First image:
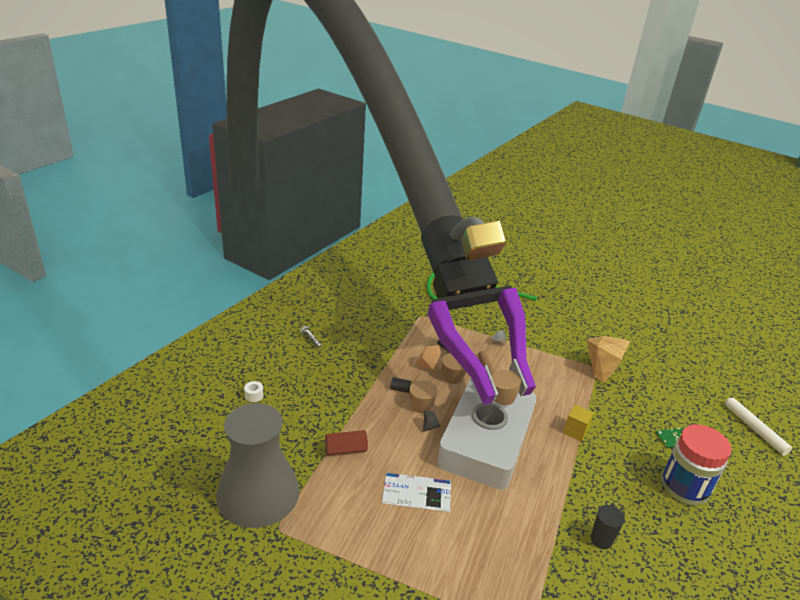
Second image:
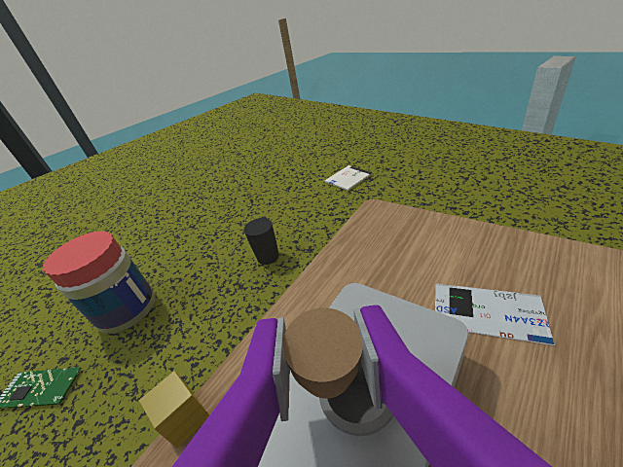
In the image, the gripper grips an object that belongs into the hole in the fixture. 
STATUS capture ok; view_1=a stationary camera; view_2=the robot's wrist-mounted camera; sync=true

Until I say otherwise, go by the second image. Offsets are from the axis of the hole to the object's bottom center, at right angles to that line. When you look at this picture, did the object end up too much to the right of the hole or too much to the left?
left
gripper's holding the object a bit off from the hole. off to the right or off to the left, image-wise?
to the left
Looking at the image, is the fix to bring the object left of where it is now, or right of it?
The fix is to bring it right.
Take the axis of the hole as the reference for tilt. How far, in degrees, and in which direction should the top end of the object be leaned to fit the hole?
4° to the left
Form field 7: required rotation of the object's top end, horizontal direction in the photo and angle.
Left, 4°
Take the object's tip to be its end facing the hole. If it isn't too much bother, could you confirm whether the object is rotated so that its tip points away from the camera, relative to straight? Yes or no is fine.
Yes
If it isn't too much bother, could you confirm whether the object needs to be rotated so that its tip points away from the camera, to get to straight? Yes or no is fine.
No
